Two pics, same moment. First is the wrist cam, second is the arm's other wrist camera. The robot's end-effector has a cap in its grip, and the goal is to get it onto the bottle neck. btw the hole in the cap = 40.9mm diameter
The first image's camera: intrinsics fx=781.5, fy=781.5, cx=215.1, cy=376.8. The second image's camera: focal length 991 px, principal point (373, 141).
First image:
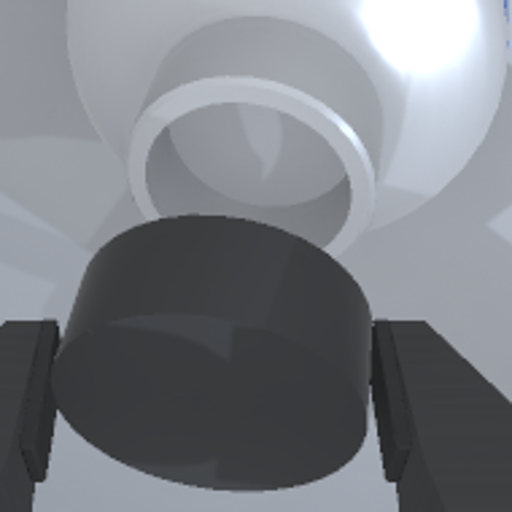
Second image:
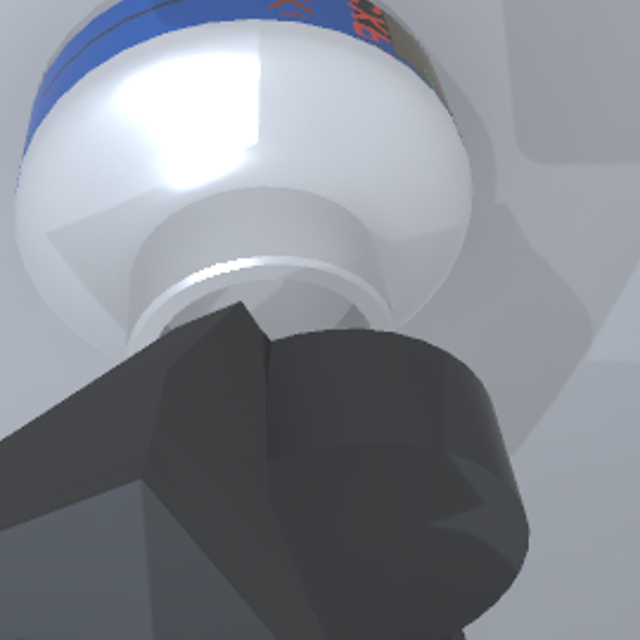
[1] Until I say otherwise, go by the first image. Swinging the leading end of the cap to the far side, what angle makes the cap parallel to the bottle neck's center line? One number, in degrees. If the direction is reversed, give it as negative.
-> -1
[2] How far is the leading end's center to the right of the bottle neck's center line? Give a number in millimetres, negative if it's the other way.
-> 1.7
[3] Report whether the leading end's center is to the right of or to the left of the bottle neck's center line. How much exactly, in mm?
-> 1.7 mm right
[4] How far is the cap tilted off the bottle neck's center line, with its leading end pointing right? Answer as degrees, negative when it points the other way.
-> -3
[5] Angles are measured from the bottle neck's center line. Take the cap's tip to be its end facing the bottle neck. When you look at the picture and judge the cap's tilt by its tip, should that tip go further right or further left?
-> The tip should go further right.
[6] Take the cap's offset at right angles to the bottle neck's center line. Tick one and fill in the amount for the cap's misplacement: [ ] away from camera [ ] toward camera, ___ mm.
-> Away from camera, 7.9 mm
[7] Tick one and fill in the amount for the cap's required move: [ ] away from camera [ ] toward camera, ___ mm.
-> Toward camera, 7.9 mm
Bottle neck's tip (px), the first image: (246, 192)
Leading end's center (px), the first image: (224, 322)
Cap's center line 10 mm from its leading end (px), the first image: (214, 376)
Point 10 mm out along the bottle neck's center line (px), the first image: (234, 237)
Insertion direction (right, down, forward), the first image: [0.20, -0.80, 0.56]
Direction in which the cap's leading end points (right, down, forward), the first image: [0.15, -0.81, 0.57]
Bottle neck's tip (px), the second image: (265, 359)
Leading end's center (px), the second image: (329, 449)
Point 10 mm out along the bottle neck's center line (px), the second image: (270, 414)
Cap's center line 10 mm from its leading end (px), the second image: (337, 516)
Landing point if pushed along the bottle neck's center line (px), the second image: (312, 335)
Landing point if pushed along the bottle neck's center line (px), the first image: (247, 230)
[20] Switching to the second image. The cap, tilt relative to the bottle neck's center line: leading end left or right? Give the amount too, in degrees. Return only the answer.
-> 1° right
